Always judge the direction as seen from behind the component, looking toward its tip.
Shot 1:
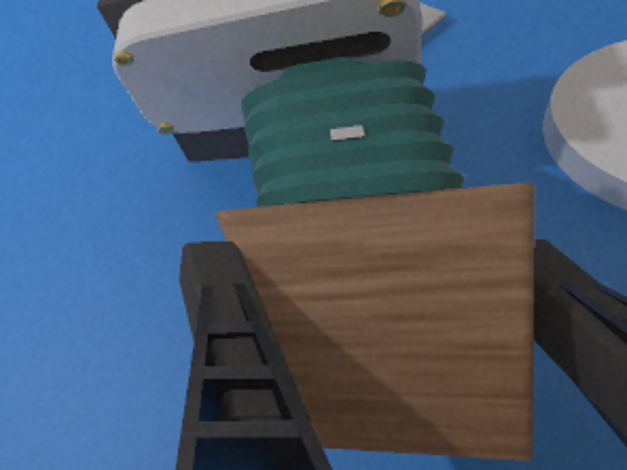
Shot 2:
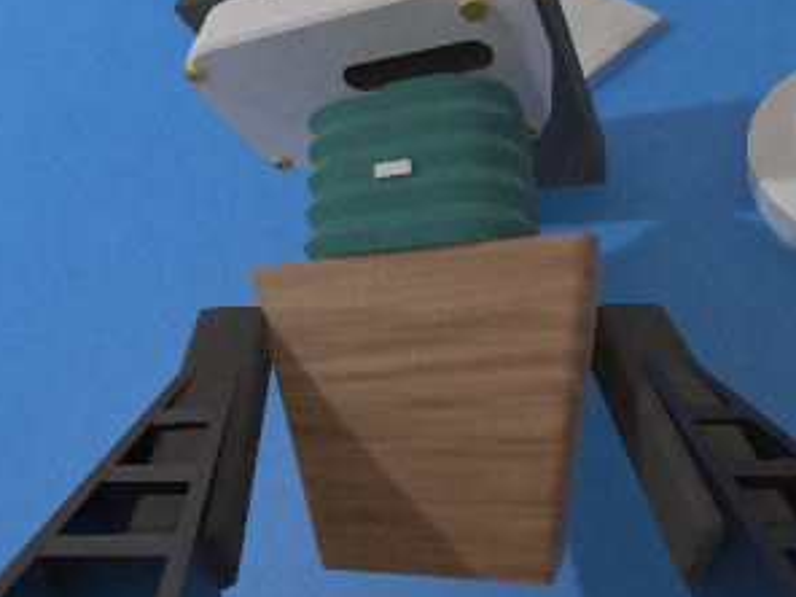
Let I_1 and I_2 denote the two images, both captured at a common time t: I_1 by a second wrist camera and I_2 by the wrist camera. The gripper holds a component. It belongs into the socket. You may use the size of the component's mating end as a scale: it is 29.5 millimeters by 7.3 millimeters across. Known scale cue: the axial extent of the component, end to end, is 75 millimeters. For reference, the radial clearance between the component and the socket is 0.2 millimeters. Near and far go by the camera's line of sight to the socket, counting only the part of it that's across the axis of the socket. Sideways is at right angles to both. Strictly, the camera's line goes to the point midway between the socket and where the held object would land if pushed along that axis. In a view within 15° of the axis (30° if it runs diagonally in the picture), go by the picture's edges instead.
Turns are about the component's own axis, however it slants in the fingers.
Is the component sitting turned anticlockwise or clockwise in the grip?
Anticlockwise
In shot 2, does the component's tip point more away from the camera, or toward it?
Away
